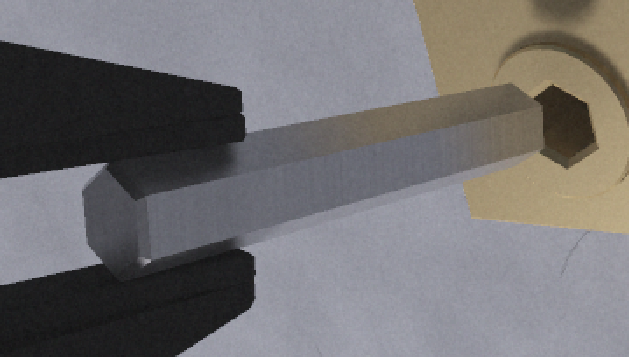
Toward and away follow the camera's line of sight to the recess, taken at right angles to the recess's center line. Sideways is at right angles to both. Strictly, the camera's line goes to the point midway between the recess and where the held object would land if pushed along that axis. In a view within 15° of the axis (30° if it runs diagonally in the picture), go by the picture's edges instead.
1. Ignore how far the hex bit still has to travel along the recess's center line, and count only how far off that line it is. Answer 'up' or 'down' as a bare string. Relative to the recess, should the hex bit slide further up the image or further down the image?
down

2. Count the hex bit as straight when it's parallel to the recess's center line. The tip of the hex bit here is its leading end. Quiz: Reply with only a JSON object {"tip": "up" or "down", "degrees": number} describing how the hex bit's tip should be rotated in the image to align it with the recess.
{"tip": "up", "degrees": 14.1}

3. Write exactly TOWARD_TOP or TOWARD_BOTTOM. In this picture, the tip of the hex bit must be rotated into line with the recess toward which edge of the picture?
TOWARD_TOP

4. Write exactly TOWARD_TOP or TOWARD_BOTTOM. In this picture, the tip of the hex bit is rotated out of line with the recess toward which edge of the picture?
TOWARD_BOTTOM
